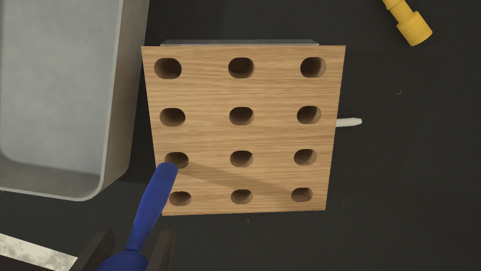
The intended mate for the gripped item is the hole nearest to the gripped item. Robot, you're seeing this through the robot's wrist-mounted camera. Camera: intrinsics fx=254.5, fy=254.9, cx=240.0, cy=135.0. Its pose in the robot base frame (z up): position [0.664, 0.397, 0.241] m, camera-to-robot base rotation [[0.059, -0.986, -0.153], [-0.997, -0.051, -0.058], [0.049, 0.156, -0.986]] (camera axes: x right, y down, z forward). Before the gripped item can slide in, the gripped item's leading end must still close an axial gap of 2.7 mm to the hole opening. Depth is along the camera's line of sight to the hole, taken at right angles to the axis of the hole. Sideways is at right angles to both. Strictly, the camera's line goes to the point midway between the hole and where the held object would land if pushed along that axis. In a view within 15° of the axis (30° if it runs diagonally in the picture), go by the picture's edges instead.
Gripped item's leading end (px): (169, 165)
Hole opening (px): (176, 160)
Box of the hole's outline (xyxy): [164, 152, 188, 168]
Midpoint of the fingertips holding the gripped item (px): (140, 232)
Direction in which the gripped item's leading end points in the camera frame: [0.00, -0.46, 0.89]
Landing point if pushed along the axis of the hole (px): (170, 164)

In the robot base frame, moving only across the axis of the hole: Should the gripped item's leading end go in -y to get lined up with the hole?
Yes

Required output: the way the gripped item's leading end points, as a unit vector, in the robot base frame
[0.32, -0.03, -0.95]

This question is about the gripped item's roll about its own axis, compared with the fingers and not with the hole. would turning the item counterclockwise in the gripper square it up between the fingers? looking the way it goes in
yes

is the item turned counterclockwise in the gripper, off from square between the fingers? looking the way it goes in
no

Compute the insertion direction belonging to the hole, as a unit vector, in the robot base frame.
[0.18, 0.01, -0.98]

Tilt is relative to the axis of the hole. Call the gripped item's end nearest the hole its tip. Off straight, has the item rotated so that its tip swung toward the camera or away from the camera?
Toward the camera

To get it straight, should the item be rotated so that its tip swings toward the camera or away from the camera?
Away from the camera

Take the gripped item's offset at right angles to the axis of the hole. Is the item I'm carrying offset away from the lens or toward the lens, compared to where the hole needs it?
It's offset away from the lens.

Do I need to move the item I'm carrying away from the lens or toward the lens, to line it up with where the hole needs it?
I need to move it toward the lens.

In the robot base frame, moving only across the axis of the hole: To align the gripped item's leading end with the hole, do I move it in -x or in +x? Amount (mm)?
3.1 mm +x

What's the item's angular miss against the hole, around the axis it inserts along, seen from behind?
6.6 degrees clockwise

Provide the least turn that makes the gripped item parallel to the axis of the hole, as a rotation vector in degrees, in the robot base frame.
[2, 8, 1]
